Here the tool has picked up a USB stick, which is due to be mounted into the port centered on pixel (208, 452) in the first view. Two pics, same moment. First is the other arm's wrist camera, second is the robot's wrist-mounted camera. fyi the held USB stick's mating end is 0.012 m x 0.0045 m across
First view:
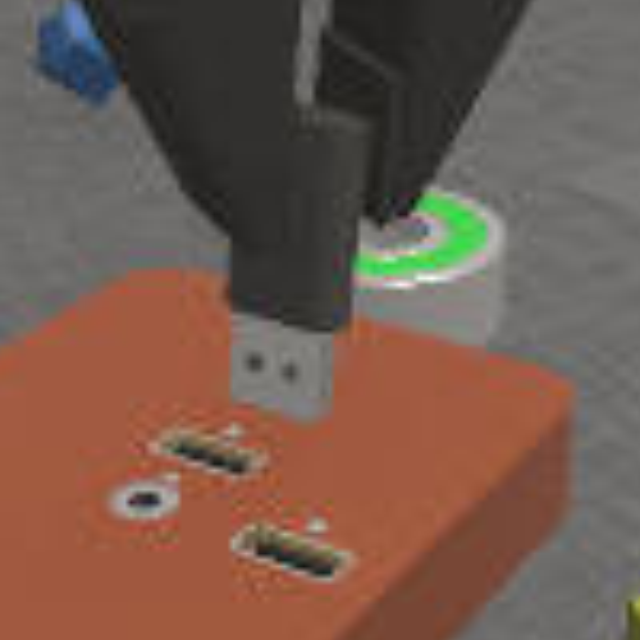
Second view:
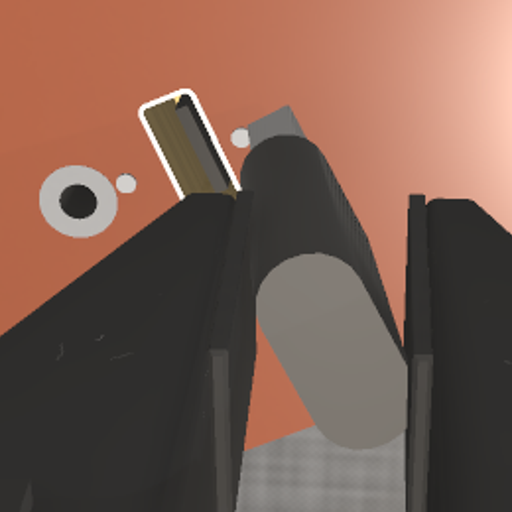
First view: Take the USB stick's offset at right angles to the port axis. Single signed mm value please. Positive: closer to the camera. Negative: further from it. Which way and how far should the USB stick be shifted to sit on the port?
6

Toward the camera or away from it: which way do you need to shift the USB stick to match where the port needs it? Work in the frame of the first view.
Toward

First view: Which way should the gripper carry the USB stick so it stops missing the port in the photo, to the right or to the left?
It should carry it to the left.

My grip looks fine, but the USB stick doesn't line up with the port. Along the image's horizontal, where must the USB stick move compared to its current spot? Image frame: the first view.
To the left of it.

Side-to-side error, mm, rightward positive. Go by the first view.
9 mm

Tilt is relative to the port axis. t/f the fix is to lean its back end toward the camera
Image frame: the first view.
true

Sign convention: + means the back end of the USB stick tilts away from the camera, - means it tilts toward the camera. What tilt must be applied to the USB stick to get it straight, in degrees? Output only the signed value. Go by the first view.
-6.2

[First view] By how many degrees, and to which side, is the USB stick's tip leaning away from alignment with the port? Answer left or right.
5.6 degrees, left

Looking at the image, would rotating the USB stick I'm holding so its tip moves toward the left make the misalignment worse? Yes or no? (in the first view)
Yes

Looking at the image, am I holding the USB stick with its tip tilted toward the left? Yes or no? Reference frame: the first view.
Yes

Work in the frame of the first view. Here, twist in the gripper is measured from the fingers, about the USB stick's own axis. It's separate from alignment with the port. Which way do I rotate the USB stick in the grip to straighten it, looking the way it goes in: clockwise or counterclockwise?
clockwise

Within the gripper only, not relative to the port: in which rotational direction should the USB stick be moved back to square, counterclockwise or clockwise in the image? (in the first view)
Clockwise

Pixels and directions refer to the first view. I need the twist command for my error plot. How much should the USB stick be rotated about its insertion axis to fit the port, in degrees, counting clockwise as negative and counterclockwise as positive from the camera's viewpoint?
-2.6°

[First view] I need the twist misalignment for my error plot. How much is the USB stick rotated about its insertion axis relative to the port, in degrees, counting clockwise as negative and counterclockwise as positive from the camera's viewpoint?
2.6°
